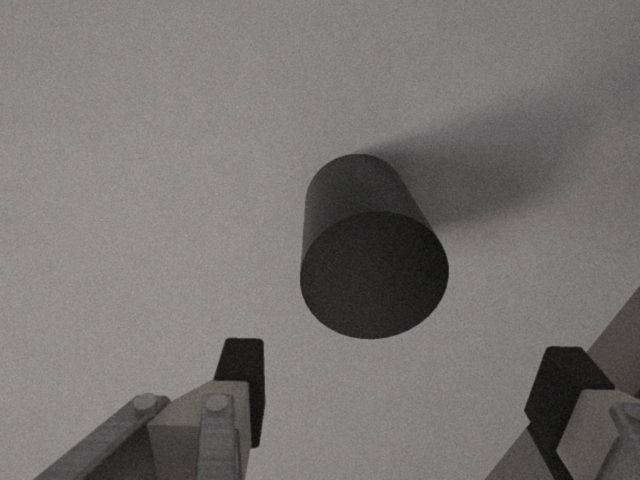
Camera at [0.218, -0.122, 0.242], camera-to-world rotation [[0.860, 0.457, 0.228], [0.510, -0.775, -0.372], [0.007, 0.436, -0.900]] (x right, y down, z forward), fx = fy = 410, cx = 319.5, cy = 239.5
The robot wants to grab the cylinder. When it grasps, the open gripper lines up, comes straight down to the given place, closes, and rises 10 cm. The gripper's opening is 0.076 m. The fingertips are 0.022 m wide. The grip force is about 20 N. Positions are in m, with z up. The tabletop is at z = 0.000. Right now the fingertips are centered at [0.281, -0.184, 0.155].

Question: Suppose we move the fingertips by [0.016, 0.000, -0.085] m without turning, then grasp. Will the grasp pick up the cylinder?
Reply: No

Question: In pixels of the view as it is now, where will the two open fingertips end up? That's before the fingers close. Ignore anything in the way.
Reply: [315, 255] and [473, 260]

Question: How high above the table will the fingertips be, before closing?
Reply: 0.070 m
